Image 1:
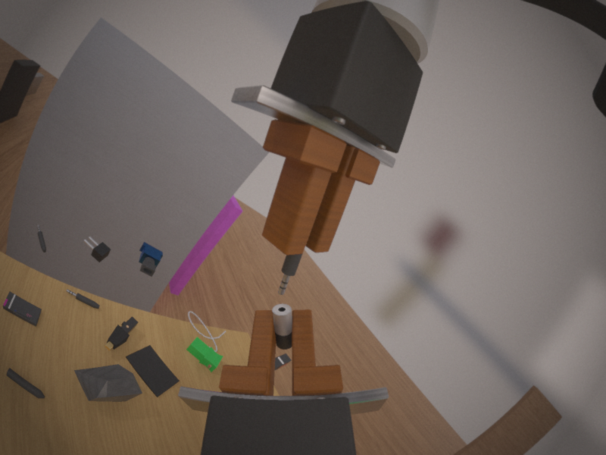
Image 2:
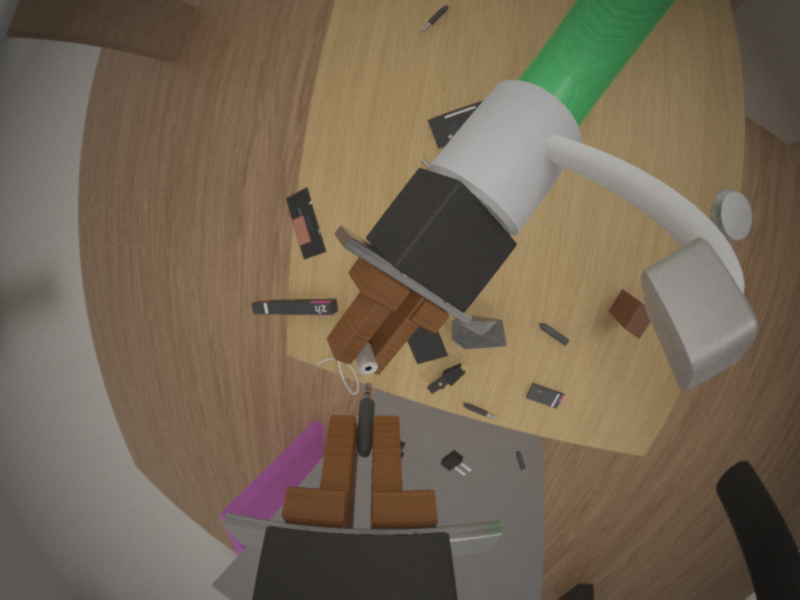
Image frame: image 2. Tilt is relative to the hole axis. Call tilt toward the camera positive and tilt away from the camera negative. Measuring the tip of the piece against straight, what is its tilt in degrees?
-14°
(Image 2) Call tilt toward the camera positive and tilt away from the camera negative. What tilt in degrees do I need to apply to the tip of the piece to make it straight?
+14°
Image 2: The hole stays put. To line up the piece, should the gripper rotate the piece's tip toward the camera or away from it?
Rotate the tip 14° toward the camera.
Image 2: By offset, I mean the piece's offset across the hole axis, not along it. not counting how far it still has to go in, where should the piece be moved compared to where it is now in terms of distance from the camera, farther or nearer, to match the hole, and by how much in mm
nearer, 2.5 mm
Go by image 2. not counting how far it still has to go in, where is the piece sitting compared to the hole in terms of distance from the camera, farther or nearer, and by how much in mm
farther, 2.5 mm
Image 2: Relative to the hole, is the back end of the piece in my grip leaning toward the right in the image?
No
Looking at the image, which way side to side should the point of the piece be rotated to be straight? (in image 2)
Left
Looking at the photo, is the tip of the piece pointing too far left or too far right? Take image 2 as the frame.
It's pointing too far right.
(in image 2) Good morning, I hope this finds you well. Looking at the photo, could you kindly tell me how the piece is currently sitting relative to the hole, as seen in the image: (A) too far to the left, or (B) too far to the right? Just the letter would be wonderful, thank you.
A
